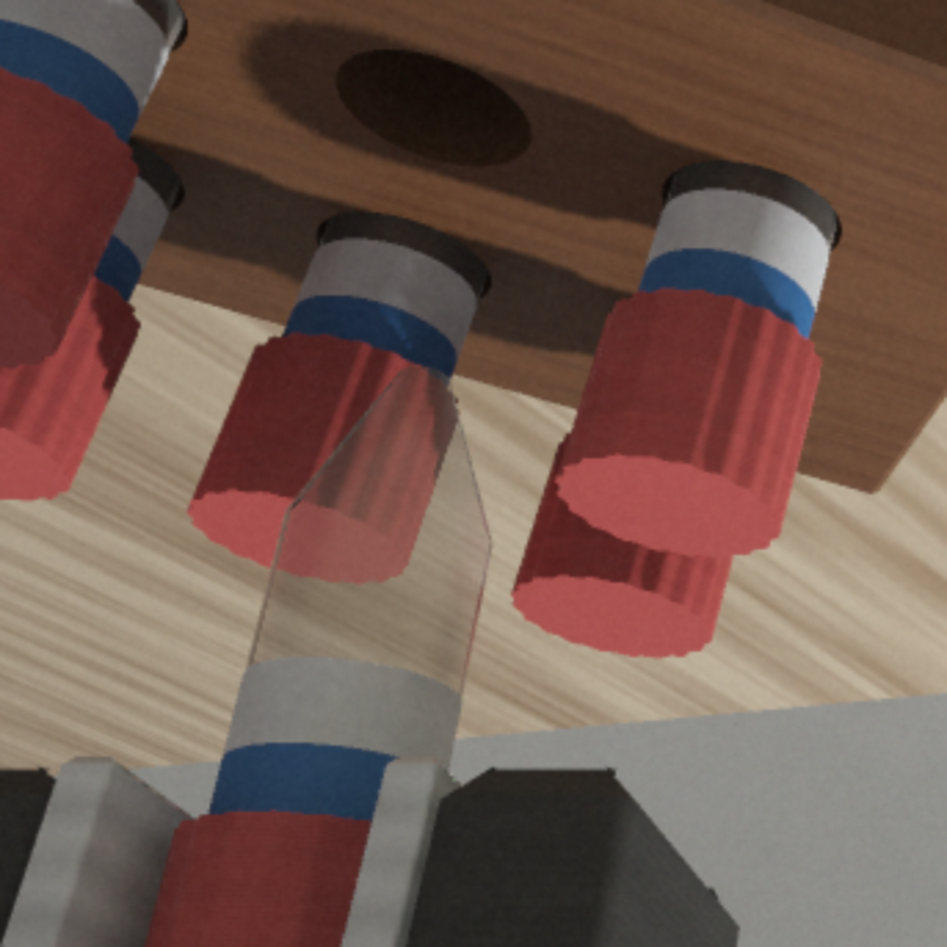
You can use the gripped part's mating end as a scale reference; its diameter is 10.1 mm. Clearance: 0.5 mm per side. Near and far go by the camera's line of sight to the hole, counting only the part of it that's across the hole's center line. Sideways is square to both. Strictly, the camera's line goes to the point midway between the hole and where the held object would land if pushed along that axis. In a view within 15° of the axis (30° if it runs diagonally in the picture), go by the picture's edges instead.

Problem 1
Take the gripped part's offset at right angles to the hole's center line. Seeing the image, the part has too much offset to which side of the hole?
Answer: The right
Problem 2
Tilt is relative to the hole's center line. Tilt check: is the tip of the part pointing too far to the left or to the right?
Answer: left
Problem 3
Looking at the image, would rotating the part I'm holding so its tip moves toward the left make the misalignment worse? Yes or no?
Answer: Yes
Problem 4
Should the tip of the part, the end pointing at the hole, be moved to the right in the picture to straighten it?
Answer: Yes
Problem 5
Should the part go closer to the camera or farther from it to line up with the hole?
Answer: Farther
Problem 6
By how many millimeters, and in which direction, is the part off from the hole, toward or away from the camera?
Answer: 3 mm toward the camera
